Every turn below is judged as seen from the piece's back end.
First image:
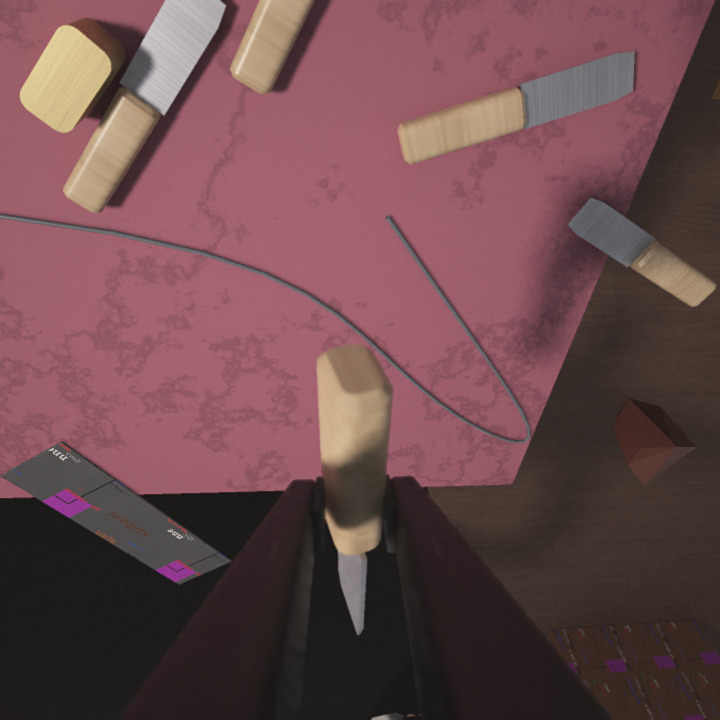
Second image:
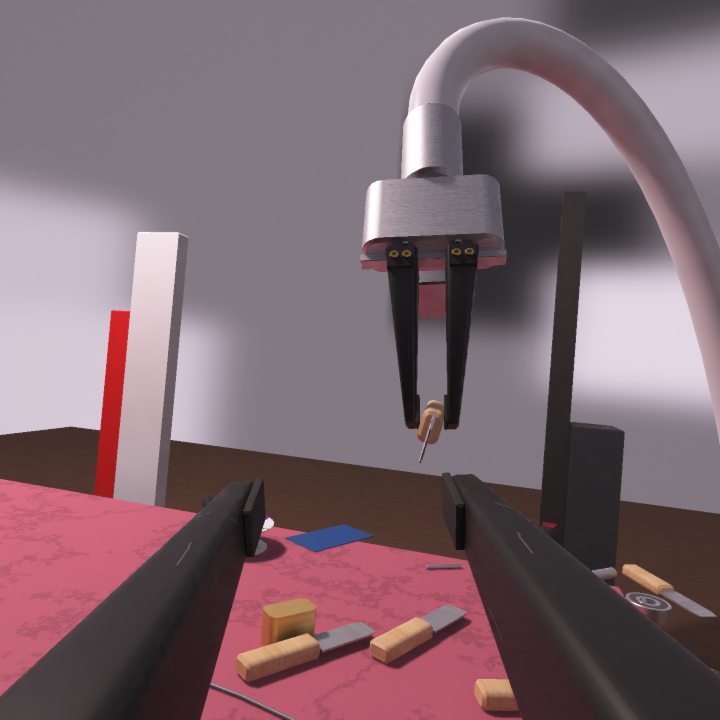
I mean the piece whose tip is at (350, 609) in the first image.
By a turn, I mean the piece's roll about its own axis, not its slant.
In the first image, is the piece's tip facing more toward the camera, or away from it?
away
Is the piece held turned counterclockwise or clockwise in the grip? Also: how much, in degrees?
counterclockwise, 18 deg
